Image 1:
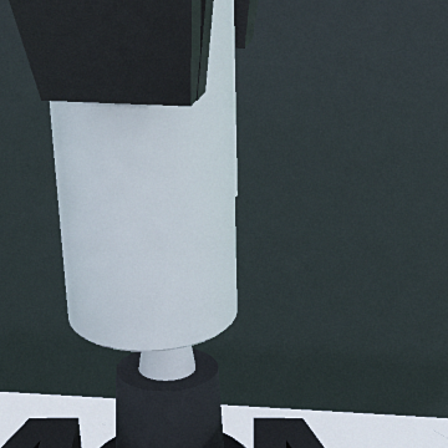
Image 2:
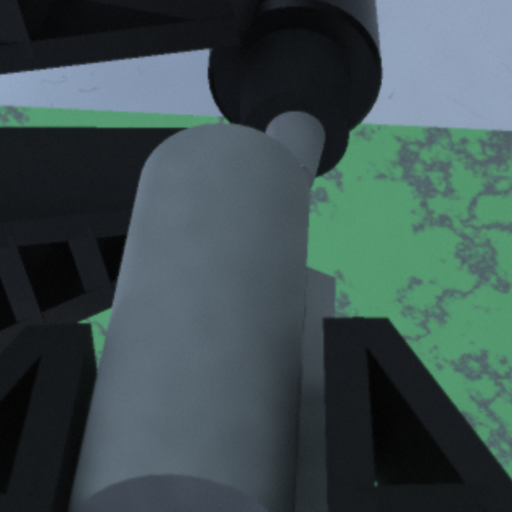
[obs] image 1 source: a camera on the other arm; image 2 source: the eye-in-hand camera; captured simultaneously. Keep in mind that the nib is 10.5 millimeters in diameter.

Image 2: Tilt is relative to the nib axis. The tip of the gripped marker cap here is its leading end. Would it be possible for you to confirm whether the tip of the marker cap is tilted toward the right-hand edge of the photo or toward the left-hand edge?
It is tilted toward the right-hand edge.

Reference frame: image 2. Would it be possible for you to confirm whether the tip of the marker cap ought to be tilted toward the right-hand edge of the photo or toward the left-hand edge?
It ought to be tilted toward the left-hand edge.

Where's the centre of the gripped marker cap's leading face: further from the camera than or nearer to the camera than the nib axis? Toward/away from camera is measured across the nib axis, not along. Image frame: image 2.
Further
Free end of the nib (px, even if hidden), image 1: [165, 301]
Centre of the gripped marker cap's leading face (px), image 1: [153, 314]
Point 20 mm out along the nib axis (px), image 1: [158, 81]
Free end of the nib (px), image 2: [295, 179]
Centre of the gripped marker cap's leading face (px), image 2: [224, 193]
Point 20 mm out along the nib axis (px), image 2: [295, 335]
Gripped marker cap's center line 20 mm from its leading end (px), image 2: [203, 351]
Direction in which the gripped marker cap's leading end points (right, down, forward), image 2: [0.02, -0.56, 0.83]
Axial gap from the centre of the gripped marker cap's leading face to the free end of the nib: 1.3 mm
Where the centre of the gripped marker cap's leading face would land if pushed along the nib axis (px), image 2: [225, 185]
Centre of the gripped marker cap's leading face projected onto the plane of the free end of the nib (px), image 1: [153, 328]
